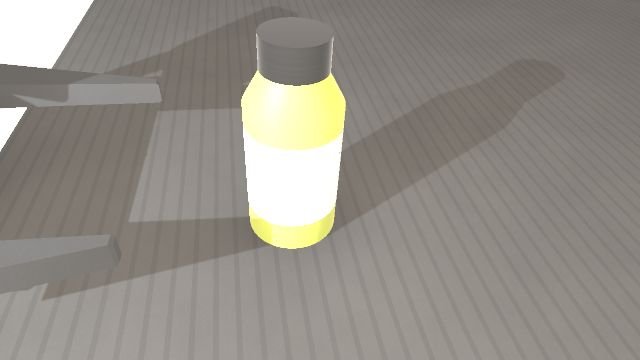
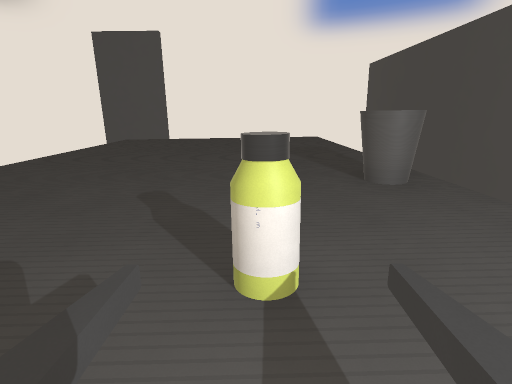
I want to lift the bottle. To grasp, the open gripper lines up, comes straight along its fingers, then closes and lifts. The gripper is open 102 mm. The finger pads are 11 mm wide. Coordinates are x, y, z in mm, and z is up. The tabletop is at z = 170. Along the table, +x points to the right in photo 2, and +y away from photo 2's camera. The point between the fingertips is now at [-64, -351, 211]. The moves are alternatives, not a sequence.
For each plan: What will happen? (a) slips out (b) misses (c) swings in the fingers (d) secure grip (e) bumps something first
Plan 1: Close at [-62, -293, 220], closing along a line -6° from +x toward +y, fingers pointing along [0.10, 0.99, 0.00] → d
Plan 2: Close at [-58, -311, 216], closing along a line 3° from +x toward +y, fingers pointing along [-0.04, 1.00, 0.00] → b
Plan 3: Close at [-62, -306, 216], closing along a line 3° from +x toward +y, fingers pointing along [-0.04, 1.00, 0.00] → a
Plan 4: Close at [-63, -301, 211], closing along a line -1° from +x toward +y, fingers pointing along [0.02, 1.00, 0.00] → a
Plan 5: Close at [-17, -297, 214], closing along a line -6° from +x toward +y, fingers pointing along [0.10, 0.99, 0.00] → e
